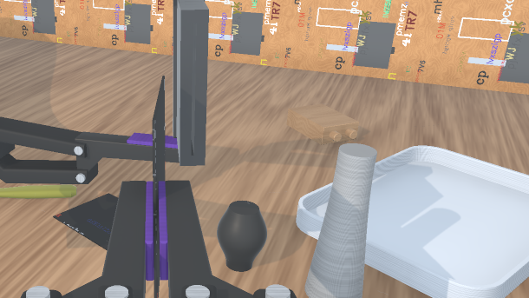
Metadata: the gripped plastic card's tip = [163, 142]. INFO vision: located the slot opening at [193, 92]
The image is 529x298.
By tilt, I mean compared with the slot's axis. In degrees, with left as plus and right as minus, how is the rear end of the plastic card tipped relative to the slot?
+2°
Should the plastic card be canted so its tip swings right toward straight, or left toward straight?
Left
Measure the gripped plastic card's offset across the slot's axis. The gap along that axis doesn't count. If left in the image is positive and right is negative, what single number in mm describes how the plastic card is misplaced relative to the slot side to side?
+14 mm
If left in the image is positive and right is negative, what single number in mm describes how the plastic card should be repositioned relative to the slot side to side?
-14 mm
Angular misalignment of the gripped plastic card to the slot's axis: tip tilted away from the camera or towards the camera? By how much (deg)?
Away, 7°
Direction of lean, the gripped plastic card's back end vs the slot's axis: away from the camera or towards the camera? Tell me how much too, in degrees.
Towards, 7°
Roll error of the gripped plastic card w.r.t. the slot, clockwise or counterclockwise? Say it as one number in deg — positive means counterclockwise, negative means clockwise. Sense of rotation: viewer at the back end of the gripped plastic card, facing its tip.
0
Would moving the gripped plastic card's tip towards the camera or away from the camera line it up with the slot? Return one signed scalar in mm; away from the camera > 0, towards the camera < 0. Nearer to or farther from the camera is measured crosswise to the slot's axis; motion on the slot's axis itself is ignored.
-18
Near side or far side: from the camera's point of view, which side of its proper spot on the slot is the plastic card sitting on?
Far side
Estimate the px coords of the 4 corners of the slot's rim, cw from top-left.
[193, 25], [196, 25], [194, 153], [191, 153]
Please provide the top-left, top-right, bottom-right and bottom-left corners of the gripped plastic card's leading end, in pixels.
[162, 79], [164, 79], [165, 201], [163, 201]
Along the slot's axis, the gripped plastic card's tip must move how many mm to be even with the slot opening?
4 mm
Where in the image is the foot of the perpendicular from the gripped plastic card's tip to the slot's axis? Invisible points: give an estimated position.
[194, 94]
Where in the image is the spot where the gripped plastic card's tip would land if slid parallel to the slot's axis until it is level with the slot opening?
[163, 139]
